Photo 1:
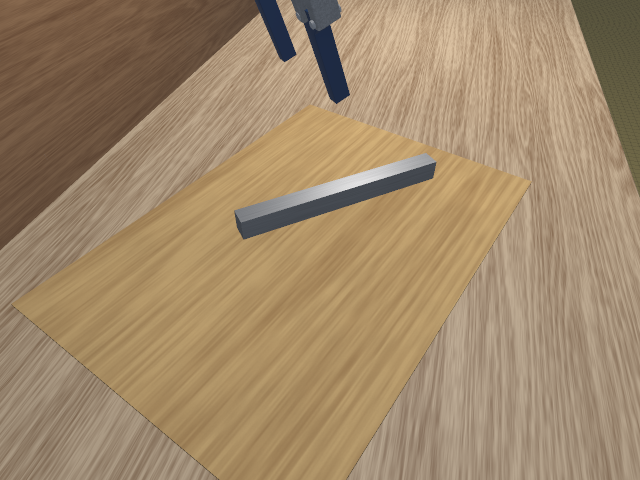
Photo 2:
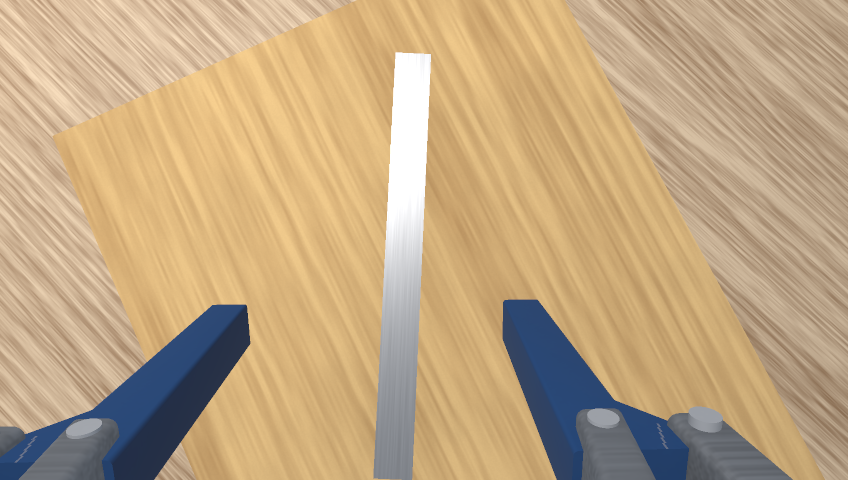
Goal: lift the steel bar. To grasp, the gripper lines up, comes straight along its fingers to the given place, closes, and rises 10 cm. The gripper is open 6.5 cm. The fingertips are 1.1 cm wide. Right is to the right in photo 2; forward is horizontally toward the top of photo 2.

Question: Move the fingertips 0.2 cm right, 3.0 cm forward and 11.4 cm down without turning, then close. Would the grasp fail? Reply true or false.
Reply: false

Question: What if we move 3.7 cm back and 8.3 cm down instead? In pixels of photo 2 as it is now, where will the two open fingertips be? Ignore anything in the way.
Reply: [308, 412] and [472, 409]

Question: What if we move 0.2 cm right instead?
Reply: [256, 324] and [510, 320]

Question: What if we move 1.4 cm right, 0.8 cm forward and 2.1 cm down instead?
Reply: [319, 293] and [539, 289]

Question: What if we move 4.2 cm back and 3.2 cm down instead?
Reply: [275, 460] and [489, 456]

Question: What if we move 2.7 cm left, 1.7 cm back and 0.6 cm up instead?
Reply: [125, 397] and [397, 392]

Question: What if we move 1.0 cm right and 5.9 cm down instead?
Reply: [326, 319] and [505, 316]

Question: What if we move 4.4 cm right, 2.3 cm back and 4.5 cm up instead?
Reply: [420, 473] and [799, 465]

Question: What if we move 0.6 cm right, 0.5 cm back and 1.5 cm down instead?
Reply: [285, 342] and [515, 338]
